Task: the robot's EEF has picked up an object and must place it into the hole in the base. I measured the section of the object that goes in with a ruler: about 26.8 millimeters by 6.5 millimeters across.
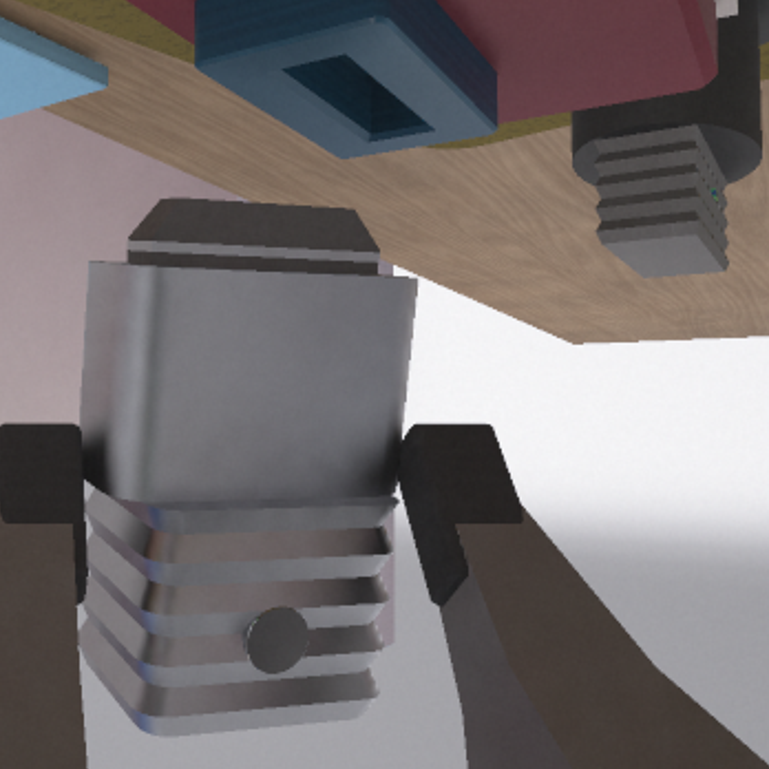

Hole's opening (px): (357, 103)
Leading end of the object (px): (257, 203)
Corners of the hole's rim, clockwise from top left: (276, 73), (341, 58), (428, 130), (371, 140)
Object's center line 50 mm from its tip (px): (221, 644)
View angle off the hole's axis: 71 degrees
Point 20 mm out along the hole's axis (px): (357, 283)
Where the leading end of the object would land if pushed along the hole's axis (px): (258, 95)

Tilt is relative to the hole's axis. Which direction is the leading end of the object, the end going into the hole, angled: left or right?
right

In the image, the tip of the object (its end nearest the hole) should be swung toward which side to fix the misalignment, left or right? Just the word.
left

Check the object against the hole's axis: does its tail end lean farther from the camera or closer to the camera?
Farther

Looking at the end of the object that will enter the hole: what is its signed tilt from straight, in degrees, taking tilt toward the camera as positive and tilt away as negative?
11°

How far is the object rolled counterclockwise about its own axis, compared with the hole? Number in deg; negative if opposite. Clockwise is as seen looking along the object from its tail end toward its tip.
35

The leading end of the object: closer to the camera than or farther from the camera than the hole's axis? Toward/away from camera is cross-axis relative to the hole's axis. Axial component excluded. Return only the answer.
Closer

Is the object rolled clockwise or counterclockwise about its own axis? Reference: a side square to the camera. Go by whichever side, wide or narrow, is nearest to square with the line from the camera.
Clockwise

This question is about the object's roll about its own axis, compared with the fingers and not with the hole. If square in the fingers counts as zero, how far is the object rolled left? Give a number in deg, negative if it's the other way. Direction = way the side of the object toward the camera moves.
-15
